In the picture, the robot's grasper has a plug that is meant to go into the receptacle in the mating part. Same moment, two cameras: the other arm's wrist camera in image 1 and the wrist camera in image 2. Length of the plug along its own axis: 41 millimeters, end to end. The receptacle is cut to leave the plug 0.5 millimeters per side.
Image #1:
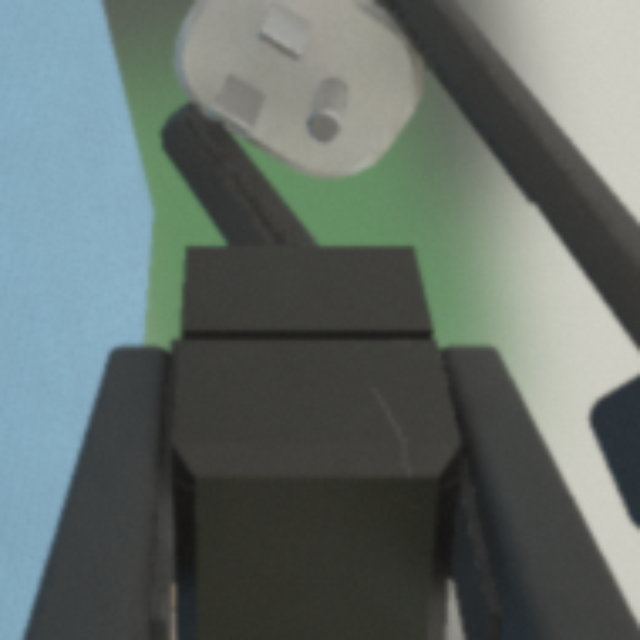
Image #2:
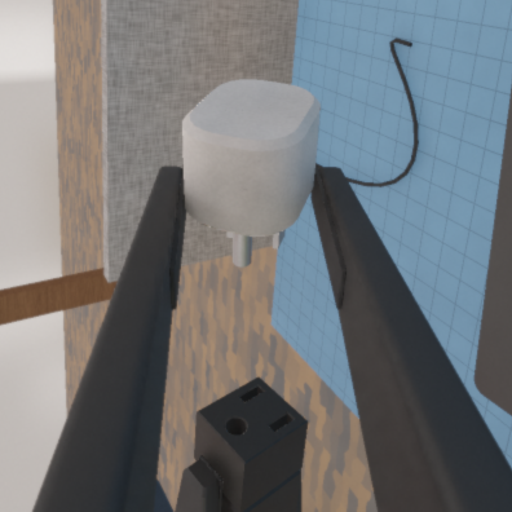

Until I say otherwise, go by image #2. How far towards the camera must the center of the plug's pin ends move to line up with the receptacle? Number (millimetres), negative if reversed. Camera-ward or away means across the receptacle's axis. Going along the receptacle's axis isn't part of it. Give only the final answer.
+4.4

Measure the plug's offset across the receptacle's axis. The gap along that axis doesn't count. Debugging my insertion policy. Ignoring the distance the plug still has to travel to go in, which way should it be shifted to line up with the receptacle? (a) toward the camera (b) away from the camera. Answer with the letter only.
a

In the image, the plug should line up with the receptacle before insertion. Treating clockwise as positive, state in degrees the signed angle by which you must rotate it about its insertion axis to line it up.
+30°

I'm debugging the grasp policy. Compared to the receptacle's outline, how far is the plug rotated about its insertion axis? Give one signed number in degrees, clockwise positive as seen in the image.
-30°

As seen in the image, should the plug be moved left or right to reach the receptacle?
Right

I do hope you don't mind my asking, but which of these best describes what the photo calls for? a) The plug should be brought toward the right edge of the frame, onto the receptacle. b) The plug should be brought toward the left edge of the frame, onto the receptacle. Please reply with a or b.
a

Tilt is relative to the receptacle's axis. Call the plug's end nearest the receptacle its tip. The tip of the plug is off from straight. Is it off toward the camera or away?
away

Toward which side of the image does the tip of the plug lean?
Right

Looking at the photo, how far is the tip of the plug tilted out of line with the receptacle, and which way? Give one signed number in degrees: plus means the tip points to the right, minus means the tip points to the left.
2°
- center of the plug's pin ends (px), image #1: [287, 104]
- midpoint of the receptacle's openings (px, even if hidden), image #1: [297, 334]
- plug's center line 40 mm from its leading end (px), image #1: [310, 29]
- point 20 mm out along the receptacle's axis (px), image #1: [291, 248]
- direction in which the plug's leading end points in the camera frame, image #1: [-0.10, 0.36, -0.93]
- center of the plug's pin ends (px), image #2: [249, 248]
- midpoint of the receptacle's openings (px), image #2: [252, 415]
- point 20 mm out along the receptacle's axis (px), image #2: [257, 357]
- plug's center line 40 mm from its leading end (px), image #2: [253, 109]
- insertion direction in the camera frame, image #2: [-0.07, 0.94, 0.32]
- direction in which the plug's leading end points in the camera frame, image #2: [-0.01, 0.90, 0.44]
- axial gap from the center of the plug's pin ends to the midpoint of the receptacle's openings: 50.3 mm
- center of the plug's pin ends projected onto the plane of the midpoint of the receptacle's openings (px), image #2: [237, 401]
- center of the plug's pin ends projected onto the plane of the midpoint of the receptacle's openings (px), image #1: [302, 280]
